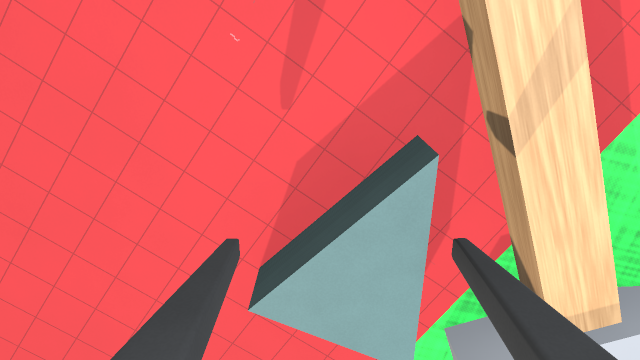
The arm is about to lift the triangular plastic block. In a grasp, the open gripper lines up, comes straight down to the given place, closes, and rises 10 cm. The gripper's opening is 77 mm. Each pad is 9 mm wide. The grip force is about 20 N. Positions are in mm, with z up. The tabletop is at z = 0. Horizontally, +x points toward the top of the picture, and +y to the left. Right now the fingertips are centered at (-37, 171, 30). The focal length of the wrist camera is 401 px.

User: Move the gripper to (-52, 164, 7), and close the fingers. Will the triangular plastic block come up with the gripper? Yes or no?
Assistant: Yes

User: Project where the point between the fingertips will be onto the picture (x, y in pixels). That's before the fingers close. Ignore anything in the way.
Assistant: (357, 254)

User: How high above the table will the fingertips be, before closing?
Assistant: 7 mm
